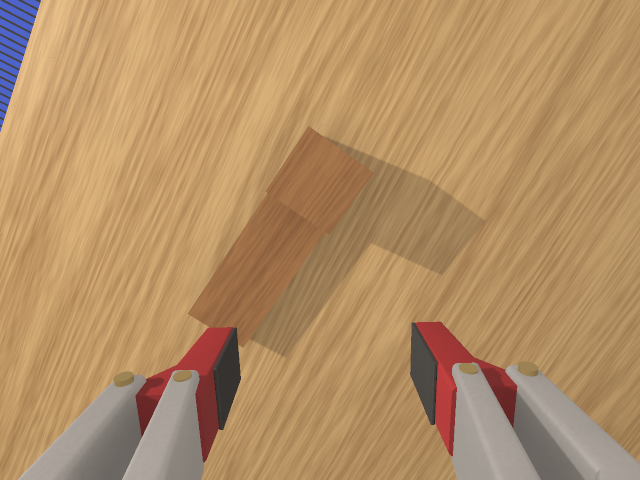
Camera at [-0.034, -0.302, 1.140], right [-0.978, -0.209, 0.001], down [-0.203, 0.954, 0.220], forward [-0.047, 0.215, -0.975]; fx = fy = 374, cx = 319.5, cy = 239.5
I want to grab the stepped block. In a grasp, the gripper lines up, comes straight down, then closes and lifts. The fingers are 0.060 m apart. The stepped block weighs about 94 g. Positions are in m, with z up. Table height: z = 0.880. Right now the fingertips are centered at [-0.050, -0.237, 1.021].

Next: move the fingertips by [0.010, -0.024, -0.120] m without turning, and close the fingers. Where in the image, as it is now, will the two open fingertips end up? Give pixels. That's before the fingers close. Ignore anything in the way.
[268, 222] and [361, 219]

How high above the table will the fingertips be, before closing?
0.021 m

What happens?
It slips out as the fingers close.
